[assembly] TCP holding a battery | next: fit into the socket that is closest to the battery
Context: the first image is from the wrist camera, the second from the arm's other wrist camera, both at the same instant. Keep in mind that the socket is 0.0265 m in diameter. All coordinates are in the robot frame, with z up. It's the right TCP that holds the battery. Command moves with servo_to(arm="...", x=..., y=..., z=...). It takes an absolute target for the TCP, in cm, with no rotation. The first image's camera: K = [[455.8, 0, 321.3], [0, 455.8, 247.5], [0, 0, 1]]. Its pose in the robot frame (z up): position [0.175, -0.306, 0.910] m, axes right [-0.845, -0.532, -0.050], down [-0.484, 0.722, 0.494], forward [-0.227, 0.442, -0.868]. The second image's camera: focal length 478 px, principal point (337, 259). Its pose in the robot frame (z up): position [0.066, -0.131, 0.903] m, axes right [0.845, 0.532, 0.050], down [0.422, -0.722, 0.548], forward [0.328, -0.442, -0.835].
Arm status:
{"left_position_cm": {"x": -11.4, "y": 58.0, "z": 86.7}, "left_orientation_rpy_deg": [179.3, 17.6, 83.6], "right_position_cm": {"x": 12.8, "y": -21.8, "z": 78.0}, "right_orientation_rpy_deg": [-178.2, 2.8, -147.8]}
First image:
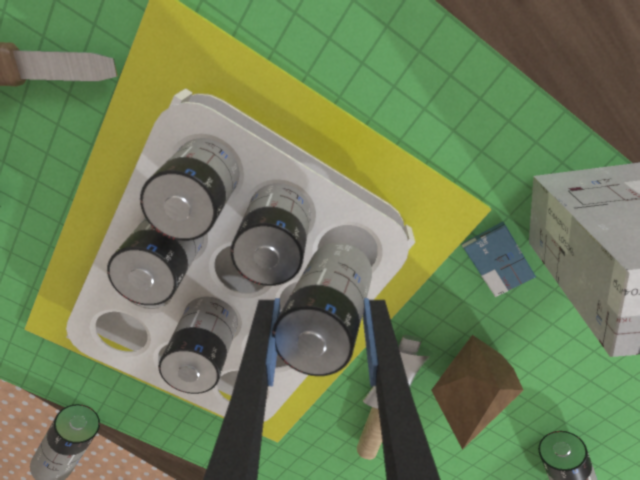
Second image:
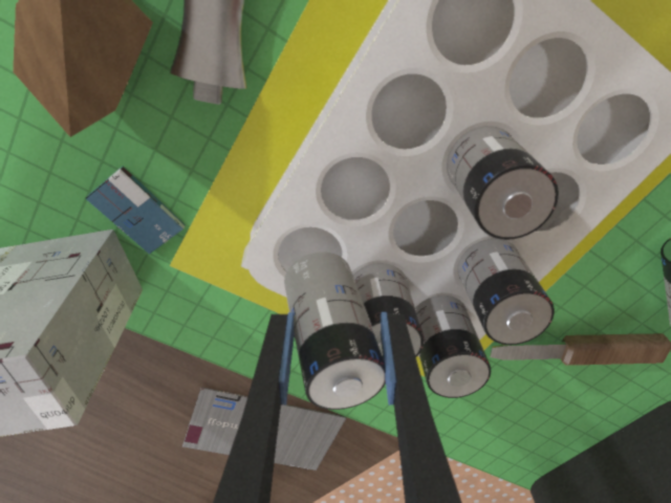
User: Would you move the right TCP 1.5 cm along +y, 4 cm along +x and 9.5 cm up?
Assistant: servo_to(arm="right", x=16.8, y=-20.3, z=87.5)

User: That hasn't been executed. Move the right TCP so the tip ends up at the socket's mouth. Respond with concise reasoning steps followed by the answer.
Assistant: Now at {"x": 12.8, "y": -21.8, "z": 78.0}
Move by {"x": -0.2, "y": -0.1, "z": -1.5}
x: 12.8 - 0.2 = 12.6
y: -21.8 - 0.1 = -21.9
z: 78.0 - 1.5 = 76.5
So: servo_to(arm="right", x=12.6, y=-21.9, z=76.5)
